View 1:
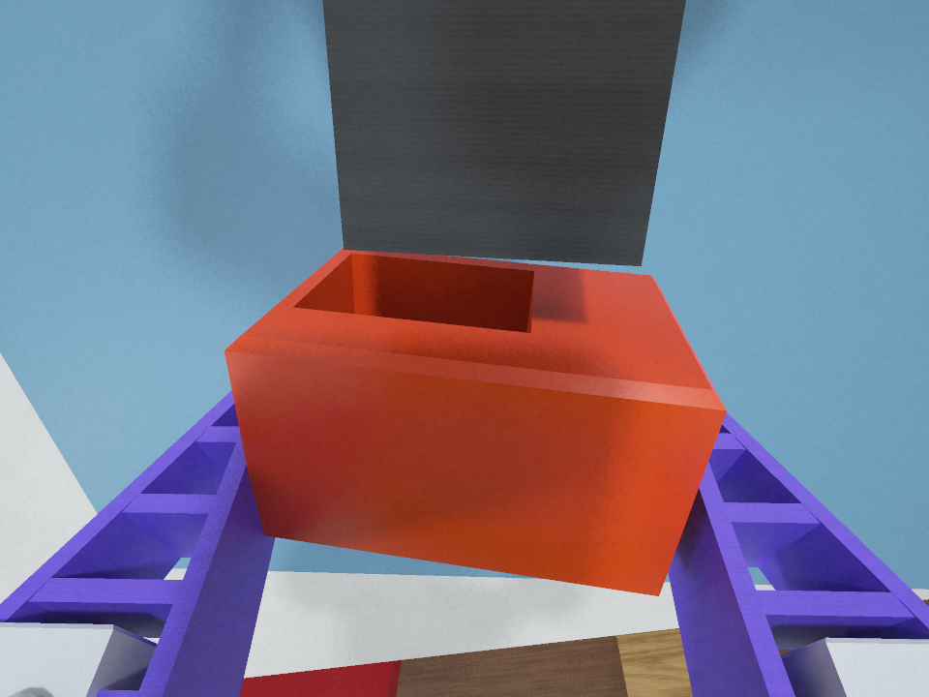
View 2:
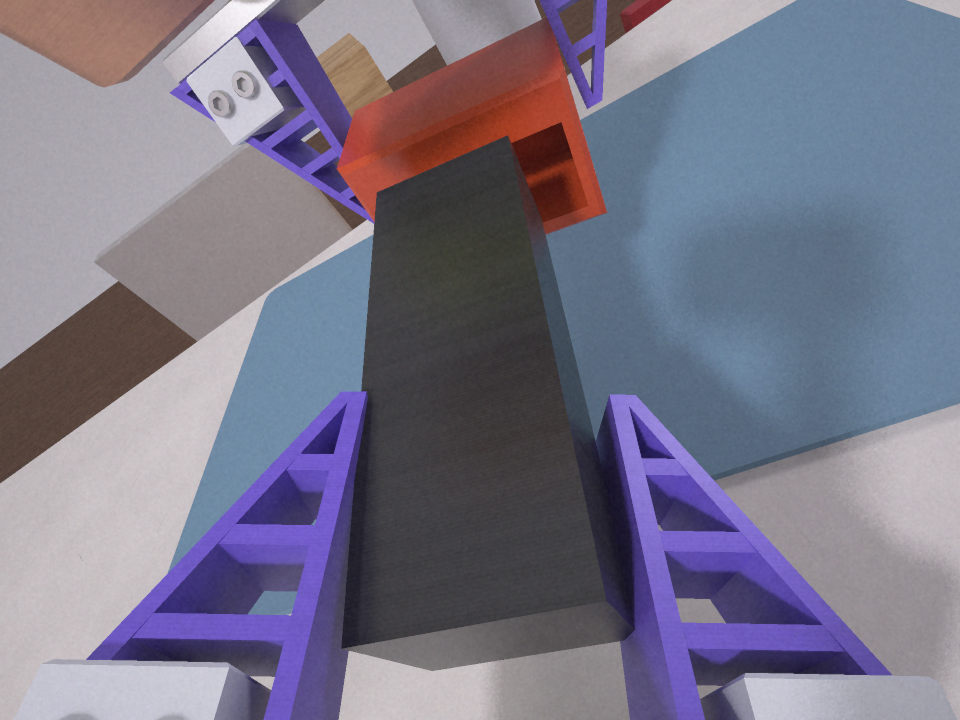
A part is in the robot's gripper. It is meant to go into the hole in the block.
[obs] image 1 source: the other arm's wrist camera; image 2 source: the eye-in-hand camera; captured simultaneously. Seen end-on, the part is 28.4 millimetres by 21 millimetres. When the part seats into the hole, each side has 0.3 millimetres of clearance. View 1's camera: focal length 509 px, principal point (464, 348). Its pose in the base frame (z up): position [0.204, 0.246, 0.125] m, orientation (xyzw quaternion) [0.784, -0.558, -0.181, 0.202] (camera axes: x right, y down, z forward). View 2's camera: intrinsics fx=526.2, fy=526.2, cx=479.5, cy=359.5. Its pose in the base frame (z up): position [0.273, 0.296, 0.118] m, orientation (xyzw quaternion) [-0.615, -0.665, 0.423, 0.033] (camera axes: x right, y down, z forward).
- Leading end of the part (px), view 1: (497, 234)
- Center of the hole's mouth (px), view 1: (427, 287)
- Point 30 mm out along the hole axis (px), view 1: (432, 30)
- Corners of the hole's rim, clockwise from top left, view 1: (292, 307), (351, 253), (534, 270), (531, 333)
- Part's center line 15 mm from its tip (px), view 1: (503, 85)
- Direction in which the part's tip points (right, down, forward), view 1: [-0.02, 0.91, 0.42]
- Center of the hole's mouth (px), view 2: (513, 191)
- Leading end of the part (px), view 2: (462, 206)
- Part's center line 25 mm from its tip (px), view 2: (469, 289)
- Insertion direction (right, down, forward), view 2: [-0.01, -0.76, 0.65]
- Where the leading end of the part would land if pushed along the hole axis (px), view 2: (462, 179)
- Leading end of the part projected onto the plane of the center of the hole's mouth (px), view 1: (490, 316)

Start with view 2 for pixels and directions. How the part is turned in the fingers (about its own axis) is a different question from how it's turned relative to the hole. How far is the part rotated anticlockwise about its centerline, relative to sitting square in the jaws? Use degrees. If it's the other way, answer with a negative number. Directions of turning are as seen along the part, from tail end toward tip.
23

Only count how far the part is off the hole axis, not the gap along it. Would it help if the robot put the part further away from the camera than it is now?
Yes

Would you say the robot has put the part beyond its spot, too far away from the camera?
No

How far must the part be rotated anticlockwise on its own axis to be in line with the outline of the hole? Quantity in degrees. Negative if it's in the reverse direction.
1

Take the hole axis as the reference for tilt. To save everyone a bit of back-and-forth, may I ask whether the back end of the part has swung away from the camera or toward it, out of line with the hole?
Away

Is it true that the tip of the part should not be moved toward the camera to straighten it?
Yes

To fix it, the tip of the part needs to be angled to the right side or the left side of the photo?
It needs to be angled to the right side.

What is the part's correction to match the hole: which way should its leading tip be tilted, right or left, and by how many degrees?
Right, 4 degrees
